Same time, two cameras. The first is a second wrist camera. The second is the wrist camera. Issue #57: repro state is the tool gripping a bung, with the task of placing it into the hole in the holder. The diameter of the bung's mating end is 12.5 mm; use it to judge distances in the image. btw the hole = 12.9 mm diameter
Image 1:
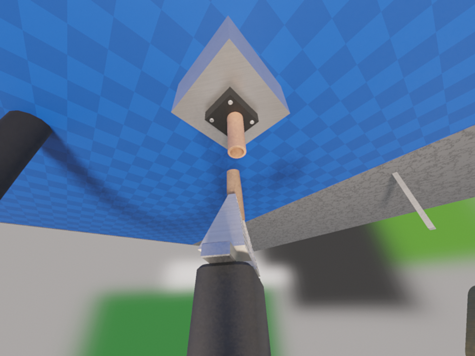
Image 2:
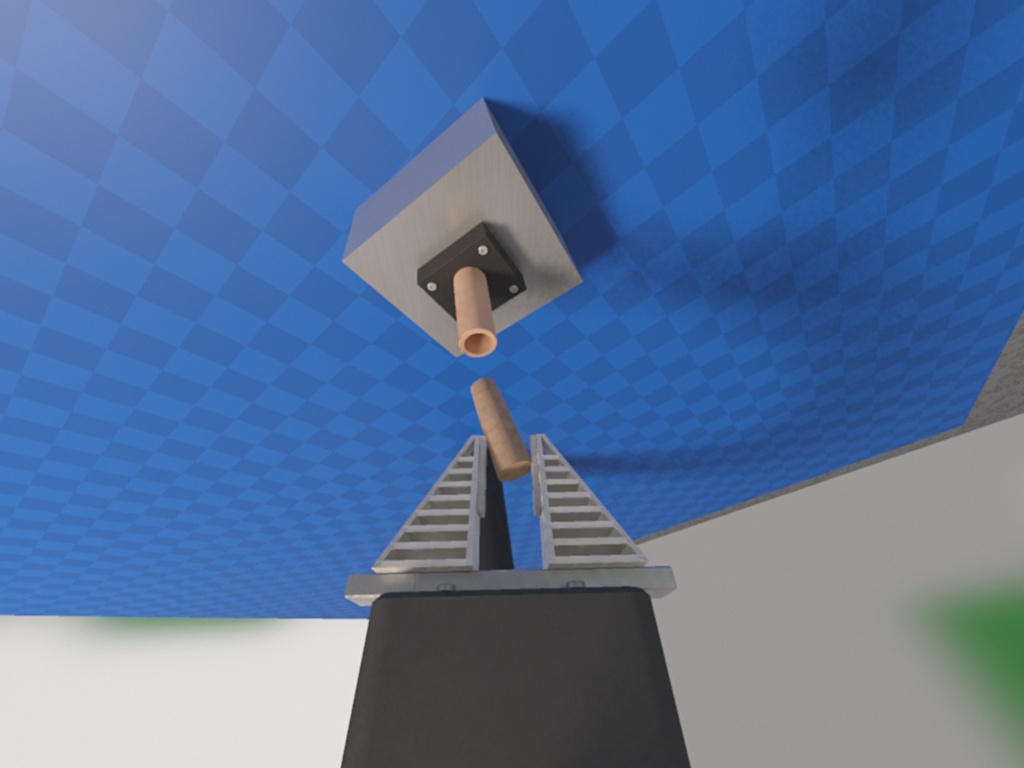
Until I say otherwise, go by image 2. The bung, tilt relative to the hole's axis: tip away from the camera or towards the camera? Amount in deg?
1° towards

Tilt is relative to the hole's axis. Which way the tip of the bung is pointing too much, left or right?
It points too much to the left.

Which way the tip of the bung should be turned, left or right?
It should be turned to the right.

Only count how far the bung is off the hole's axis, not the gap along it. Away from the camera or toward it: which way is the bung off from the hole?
away

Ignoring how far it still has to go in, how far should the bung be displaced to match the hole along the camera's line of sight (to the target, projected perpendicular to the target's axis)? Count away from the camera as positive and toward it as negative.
-5 mm
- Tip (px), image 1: (232, 172)
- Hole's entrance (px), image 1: (237, 152)
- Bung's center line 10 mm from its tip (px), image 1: (233, 182)
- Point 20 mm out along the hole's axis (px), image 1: (238, 169)
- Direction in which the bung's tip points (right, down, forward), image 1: [-0.07, -0.92, 0.38]
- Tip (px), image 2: (483, 386)
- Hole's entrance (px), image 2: (478, 343)
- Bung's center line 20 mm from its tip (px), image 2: (497, 424)
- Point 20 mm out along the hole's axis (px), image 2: (482, 376)
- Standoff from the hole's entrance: 22 mm
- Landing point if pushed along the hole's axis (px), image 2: (478, 351)
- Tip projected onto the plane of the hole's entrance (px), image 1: (232, 153)
